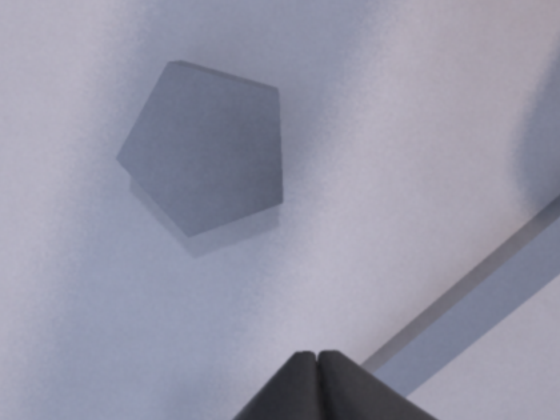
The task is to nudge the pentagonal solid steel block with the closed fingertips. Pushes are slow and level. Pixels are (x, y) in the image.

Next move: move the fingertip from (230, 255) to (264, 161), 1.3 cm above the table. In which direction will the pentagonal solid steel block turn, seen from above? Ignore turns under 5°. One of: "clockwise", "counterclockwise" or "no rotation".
counterclockwise
